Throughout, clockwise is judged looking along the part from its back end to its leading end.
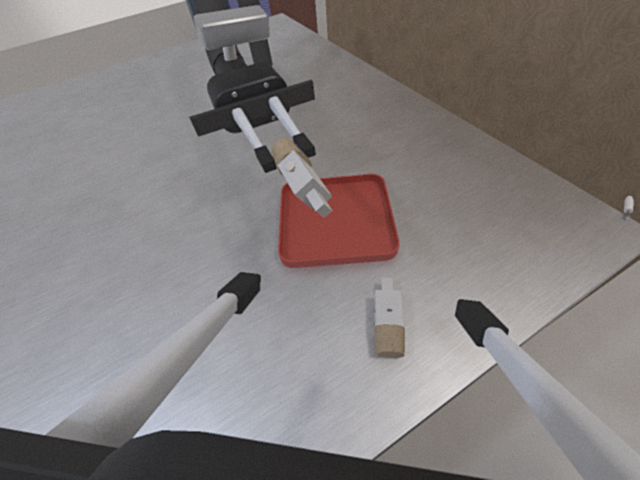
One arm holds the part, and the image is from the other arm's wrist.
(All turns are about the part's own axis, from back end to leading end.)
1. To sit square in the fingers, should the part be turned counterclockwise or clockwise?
Counterclockwise
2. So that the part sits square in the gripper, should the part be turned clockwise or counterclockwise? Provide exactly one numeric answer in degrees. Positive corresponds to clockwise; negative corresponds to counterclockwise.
-29
